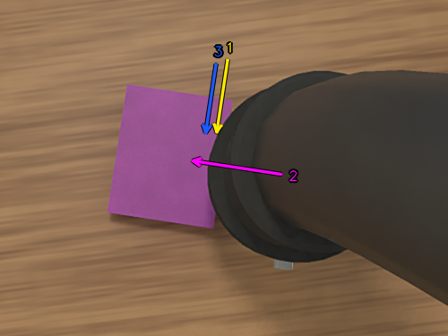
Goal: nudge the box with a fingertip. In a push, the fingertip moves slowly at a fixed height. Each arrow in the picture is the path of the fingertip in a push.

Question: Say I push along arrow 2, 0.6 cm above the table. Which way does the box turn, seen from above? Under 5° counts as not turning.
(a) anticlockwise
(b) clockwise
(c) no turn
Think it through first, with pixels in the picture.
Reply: The push goes from [281, 174] to [192, 160].
In the picture, it goes mostly left.
The center of mass is at [170, 157].
The push's line passes through the center of mass.
Pushing left, through the center of mass, slides it with almost no turn.
Answer: c
